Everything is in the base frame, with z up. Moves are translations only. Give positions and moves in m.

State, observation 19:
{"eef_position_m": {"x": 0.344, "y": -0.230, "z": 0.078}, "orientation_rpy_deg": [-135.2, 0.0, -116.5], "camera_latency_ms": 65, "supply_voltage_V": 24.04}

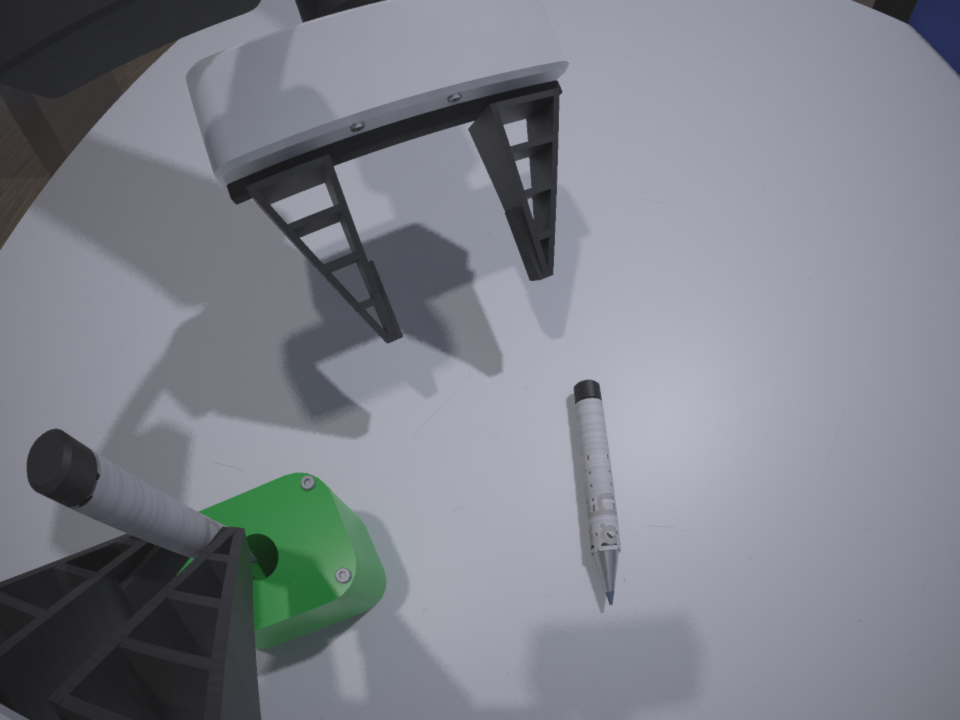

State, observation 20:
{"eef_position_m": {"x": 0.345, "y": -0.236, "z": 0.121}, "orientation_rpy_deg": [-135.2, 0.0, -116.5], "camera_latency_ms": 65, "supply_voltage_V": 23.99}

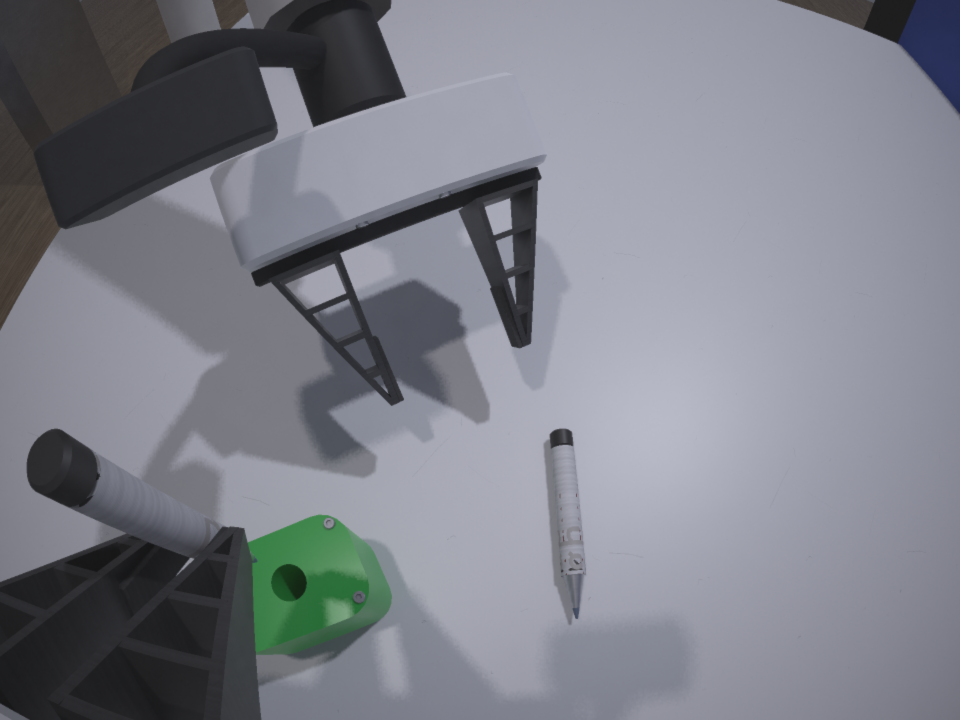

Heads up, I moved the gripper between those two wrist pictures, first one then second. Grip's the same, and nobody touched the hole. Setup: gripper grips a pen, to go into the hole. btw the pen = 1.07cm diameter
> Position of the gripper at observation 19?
{"x": 0.344, "y": -0.230, "z": 0.078}
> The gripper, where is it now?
{"x": 0.345, "y": -0.236, "z": 0.121}
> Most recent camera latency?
65 ms
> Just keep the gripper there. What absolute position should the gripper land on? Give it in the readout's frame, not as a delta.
{"x": 0.345, "y": -0.236, "z": 0.121}
